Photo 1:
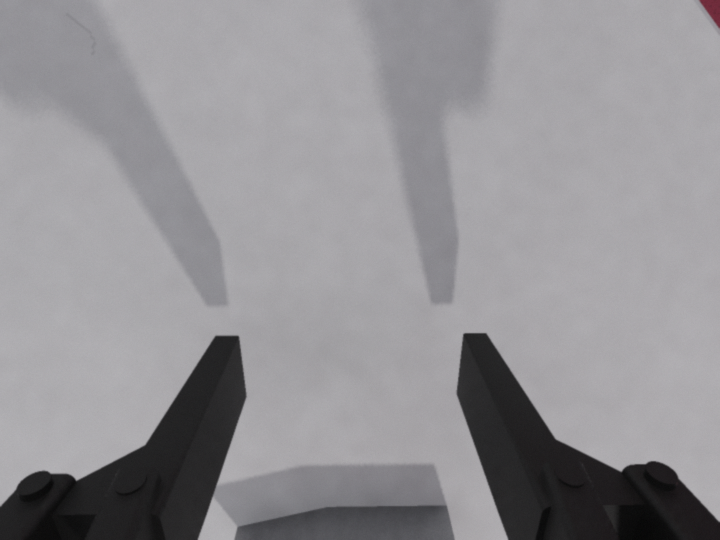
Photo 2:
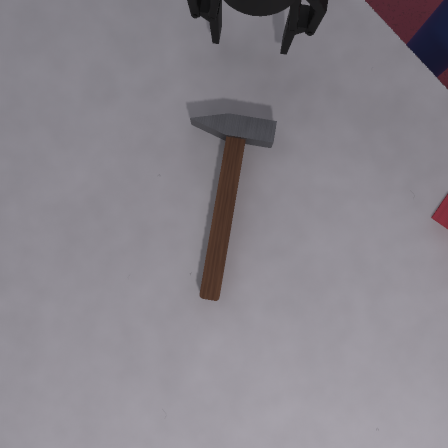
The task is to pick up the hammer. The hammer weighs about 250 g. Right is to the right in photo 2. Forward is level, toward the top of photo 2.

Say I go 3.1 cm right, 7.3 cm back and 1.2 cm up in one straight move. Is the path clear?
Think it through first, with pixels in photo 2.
Path of the gripper's tip: (251, 38) to (285, 107)
Height above the table: 1.8 cm to 3.0 cm
Nothing is in the way.
Answer: Yes.
